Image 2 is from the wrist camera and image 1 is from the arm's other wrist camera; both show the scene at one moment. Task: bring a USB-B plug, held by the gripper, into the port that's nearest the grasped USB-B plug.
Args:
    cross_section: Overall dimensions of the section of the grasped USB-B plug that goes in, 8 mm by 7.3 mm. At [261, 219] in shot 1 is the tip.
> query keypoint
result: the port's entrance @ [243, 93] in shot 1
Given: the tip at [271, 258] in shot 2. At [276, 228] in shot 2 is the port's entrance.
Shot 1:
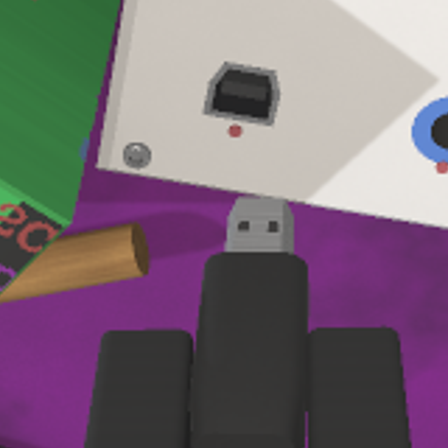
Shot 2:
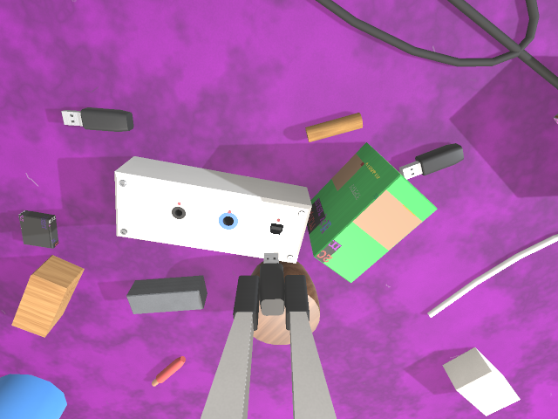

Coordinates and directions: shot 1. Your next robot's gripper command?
Roll the USB-B plug 12.3 deg clockwise, as seen from its rear end. Shift the USB-B plug 3 mm left and 2 mm farther from the camera. Then push it straight in.
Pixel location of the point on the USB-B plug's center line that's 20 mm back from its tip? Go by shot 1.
[253, 335]
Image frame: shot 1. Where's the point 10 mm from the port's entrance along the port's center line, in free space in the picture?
[240, 136]
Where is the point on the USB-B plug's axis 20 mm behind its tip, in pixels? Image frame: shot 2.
[271, 281]
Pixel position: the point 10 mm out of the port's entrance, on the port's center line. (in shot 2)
[276, 237]
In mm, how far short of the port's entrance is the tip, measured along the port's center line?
29 mm
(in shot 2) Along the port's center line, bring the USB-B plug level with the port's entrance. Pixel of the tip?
[271, 231]
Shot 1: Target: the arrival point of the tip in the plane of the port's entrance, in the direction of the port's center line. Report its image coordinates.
[268, 83]
